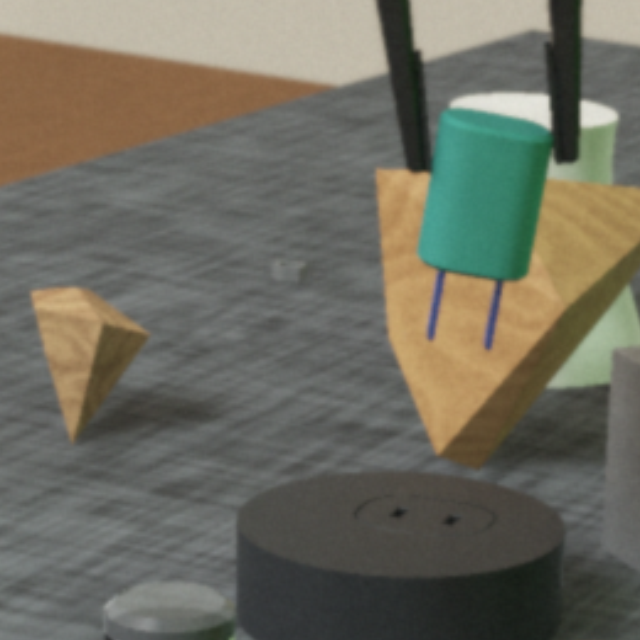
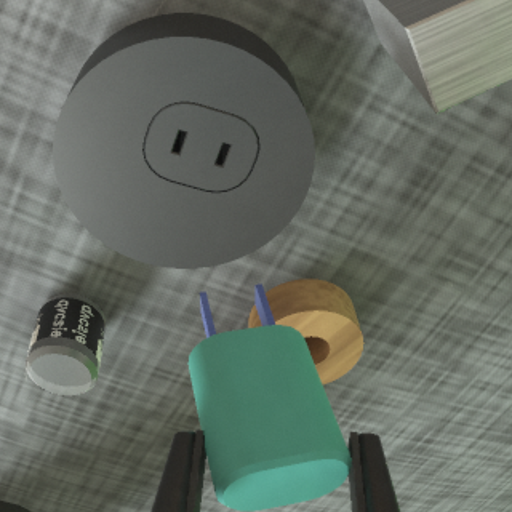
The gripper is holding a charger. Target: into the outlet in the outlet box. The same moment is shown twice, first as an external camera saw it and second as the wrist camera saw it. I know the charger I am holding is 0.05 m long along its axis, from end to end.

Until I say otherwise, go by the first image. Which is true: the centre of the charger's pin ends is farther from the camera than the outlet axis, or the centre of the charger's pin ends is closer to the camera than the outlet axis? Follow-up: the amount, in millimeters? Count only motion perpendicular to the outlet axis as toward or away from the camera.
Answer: closer, 14.0 mm
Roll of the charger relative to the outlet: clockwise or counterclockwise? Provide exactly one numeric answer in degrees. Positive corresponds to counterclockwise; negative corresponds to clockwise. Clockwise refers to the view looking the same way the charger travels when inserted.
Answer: 20
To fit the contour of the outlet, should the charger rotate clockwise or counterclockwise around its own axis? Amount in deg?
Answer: clockwise, 20°
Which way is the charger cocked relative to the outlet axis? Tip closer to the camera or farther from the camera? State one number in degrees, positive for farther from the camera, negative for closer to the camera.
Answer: 2
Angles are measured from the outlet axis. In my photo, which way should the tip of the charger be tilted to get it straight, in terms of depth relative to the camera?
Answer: Toward the camera
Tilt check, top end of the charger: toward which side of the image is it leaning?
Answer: Right
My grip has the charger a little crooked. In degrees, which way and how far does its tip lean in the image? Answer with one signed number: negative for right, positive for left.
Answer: 8°
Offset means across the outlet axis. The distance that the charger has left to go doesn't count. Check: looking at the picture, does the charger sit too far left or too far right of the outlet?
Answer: Too far right
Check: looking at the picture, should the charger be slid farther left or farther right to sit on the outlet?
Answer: Farther left
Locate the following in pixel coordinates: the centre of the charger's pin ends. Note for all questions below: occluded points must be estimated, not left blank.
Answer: [458, 341]
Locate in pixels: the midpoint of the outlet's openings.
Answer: [425, 515]
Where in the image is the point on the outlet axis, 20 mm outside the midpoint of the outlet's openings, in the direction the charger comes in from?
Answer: [427, 433]
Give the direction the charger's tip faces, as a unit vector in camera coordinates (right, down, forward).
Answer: [-0.23, 0.90, 0.36]
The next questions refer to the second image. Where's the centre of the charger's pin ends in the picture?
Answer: [230, 297]
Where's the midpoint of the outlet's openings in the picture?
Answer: [201, 148]
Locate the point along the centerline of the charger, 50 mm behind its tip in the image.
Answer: [286, 484]
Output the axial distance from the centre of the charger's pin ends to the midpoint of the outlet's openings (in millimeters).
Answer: 46.0 mm
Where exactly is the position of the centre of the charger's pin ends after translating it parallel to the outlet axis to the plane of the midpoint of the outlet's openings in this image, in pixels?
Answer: [223, 192]
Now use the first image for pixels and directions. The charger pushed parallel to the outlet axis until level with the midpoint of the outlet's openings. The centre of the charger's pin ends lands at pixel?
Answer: [452, 536]
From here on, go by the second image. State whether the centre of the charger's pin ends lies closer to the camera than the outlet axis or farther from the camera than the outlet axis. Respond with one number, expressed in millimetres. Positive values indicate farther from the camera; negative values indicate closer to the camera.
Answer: 14.2
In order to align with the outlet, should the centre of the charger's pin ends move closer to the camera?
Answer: yes
